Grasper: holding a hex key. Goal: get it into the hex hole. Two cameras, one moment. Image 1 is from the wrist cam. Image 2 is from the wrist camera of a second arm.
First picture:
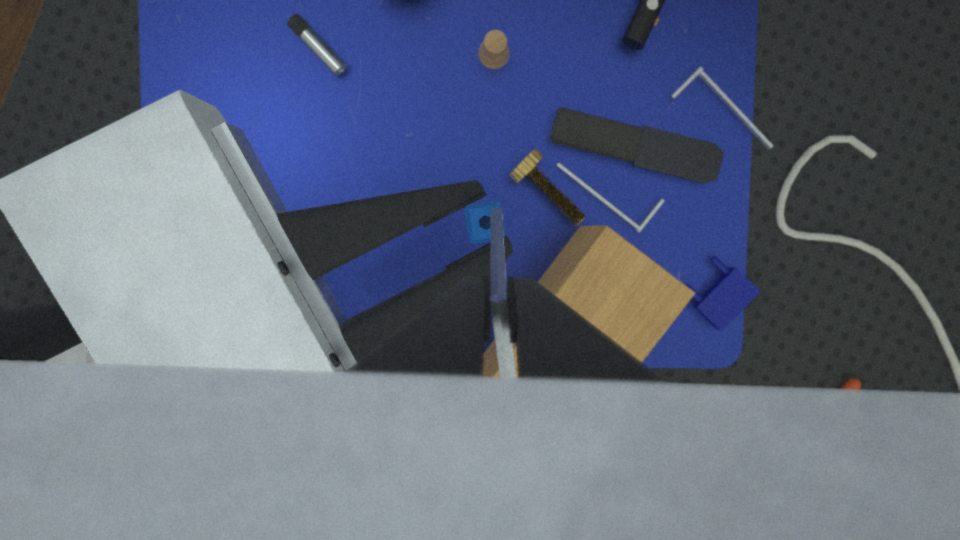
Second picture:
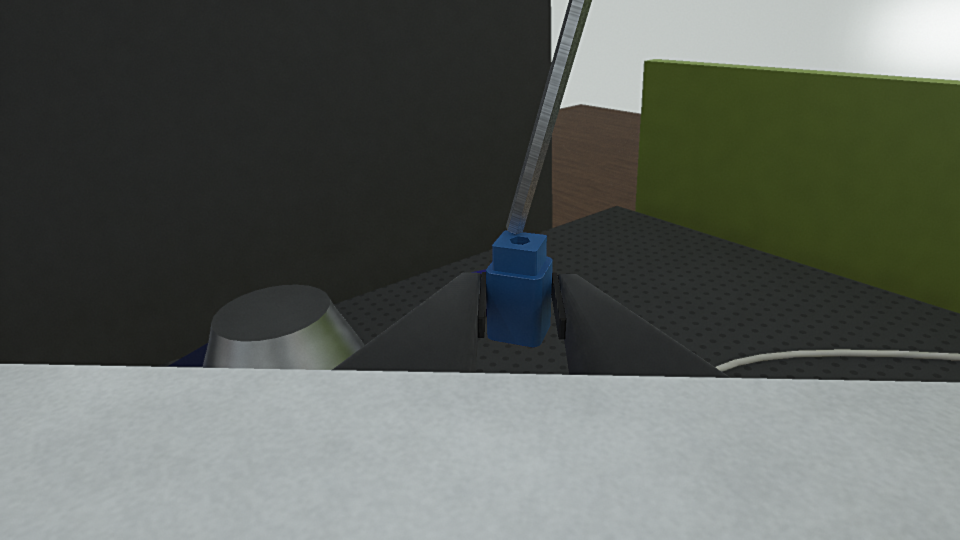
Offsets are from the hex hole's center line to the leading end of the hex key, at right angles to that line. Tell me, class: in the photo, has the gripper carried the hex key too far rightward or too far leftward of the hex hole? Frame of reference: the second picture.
It has carried it too far leftward.
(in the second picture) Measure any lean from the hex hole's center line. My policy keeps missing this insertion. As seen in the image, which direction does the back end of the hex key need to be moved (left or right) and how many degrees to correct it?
Left, 14 degrees
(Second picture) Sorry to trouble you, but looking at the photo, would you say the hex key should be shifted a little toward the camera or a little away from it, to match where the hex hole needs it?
toward
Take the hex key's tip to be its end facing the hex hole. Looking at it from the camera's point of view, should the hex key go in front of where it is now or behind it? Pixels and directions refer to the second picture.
front
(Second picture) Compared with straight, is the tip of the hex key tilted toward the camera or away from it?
The tip is tilted 9° away from the camera.
